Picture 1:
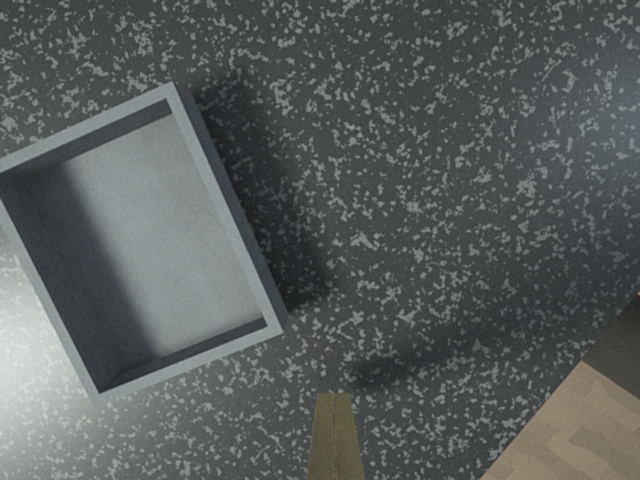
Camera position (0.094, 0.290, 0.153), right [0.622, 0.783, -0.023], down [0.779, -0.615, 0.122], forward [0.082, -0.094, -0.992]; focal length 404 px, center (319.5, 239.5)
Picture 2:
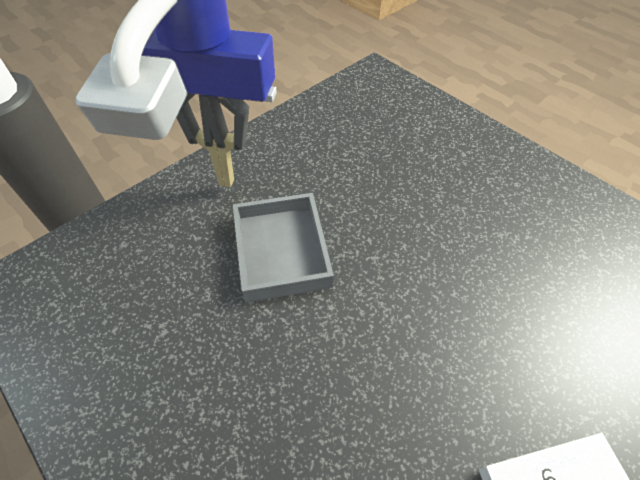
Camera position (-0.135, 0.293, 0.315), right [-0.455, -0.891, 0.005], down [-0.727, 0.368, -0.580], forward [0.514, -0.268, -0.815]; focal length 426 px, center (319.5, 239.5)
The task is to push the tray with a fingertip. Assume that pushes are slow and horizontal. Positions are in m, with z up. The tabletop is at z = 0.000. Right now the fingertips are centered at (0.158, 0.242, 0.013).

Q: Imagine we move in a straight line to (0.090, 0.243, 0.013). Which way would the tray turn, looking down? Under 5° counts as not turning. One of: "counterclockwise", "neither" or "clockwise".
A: counterclockwise

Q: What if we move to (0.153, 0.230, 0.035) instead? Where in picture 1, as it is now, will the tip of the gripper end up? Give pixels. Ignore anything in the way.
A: (294, 456)

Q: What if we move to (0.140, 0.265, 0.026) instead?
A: (355, 349)
